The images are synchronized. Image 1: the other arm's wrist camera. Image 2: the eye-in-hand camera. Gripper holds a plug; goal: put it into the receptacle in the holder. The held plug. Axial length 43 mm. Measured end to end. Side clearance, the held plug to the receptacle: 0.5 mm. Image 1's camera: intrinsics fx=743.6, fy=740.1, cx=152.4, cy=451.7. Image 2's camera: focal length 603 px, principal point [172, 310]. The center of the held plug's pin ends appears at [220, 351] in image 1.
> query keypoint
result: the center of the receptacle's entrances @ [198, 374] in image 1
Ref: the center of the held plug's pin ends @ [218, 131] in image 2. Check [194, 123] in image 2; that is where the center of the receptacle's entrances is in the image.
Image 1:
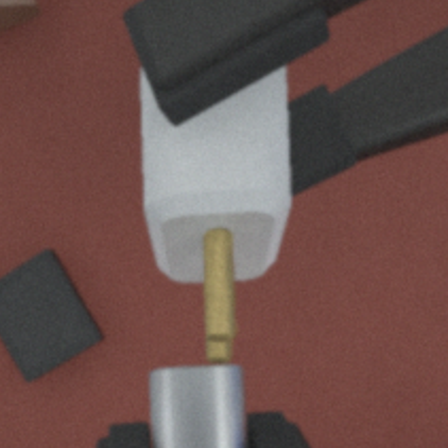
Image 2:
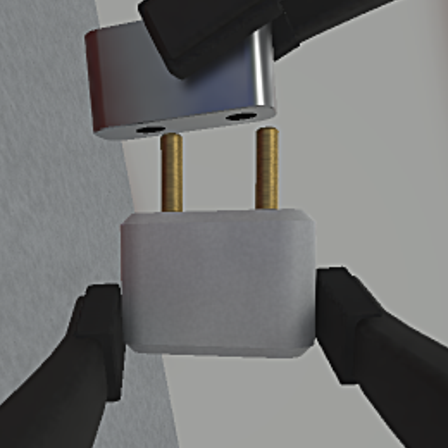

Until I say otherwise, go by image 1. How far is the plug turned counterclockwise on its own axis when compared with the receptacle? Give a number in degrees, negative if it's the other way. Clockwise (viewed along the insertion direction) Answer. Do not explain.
-1

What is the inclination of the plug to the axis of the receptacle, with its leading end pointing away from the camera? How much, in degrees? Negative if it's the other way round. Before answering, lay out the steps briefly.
Leading end at [220, 351]
30 mm back along its center line: [214, 164]
If it were straight, that would be at [211, 158]
The difference has a component of 5.1 px away from the camera
At about 2.31 px/mm, that's 5.1 / 2.31 = 2.2 mm
Its rear end leans asin(2.2 / 30) = 4° that way, so its leading end points toward the camera
=> -4

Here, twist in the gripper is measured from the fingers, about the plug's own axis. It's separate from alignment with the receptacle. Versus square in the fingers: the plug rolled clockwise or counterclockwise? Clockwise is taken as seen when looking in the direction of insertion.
counterclockwise

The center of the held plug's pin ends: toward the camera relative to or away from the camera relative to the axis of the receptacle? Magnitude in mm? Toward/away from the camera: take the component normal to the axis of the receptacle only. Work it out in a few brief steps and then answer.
Image 1: leading end at [220, 351], receptacle at [198, 374]
Image 2: leading end at [218, 131], receptacle at [194, 123]
Let g be the gap along the axis, d the offset away from image 1's camera, and s the offset to the right in image 1
s ≈ 3.7 mm
In image 1 it looks 3.4 mm out along the axis: 1.0 g - 0.08 d = 3.4
In image 2 it looks 4.4 mm across the axis (right is positive): -0.98 d - 0.2 s = 4.4
Solving: g = 3.0 mm, d = -5.2 mm
=> 5.2 mm toward
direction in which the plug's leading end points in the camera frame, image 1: [0.03, 1.00, -0.05]
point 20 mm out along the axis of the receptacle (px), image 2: [202, 222]
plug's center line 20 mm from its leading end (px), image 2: [218, 234]
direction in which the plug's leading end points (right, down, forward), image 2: [-0.01, -1.00, -0.10]
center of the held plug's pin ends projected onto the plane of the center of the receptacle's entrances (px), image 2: [217, 116]
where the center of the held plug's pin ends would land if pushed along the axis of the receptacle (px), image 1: [221, 370]

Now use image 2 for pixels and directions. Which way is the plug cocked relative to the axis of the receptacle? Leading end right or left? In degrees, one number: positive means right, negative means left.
+4

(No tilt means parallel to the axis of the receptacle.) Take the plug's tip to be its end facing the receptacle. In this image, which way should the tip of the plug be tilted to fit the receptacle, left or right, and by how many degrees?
Left, 4 degrees
